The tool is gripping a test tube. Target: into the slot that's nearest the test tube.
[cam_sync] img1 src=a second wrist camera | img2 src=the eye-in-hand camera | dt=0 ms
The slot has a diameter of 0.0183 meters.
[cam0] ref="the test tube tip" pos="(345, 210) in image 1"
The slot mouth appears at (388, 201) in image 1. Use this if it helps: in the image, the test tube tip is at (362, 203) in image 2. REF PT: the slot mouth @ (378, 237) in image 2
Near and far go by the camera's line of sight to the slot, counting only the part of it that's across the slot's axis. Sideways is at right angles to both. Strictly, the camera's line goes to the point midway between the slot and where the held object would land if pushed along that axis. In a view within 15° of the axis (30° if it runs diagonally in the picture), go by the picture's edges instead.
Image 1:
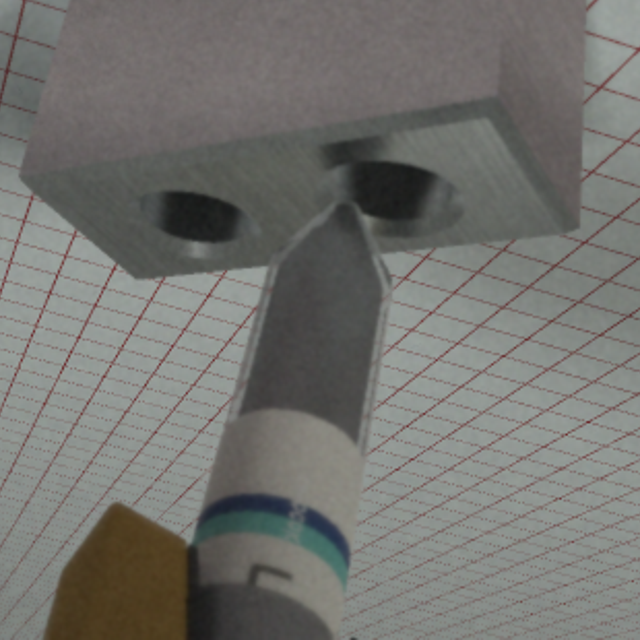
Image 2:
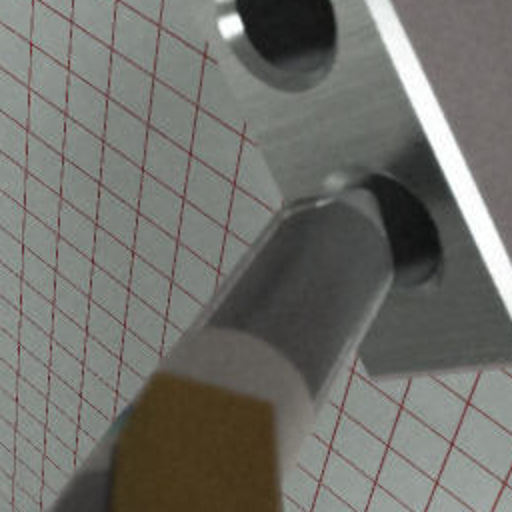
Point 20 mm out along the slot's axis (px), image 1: (373, 324)
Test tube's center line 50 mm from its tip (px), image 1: (286, 478)
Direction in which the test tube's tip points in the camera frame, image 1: [0.23, -0.60, 0.77]
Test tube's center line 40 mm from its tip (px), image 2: (259, 361)
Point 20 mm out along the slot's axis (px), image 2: (288, 303)
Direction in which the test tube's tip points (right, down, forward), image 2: [0.35, -0.42, 0.84]
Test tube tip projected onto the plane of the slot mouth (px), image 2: (370, 197)
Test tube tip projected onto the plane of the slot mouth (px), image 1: (346, 199)
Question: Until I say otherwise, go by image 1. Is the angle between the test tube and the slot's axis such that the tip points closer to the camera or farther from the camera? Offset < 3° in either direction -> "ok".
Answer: Farther
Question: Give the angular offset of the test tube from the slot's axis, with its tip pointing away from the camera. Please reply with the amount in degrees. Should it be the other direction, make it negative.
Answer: 20
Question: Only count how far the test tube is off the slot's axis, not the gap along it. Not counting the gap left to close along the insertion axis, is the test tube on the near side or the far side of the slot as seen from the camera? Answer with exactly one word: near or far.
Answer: far
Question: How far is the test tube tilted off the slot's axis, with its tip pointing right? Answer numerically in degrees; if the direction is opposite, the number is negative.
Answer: 3
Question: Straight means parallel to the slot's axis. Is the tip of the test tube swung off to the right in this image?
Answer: Yes.
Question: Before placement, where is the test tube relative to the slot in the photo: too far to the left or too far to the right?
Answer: It's too far to the left.
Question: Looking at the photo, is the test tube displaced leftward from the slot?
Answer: Yes
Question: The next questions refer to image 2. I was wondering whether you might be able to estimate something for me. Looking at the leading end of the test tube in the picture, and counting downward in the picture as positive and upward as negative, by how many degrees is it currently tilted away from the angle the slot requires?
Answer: -12°
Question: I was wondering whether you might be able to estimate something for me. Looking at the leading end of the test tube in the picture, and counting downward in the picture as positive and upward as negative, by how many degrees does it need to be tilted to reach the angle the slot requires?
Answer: +12°
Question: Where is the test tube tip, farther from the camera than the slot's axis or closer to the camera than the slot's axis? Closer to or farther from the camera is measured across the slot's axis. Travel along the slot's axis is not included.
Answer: Closer
